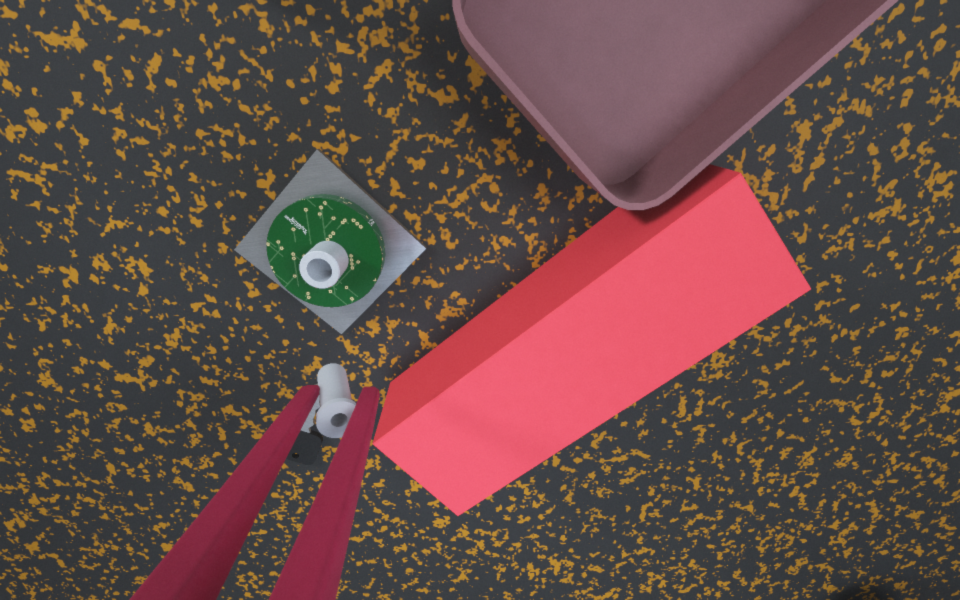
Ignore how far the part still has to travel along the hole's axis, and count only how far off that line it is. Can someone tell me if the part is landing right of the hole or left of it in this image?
It's landing right of it.
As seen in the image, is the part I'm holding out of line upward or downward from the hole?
downward
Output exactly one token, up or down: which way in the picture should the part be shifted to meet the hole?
up
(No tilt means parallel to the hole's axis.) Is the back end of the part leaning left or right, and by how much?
Right, 20°
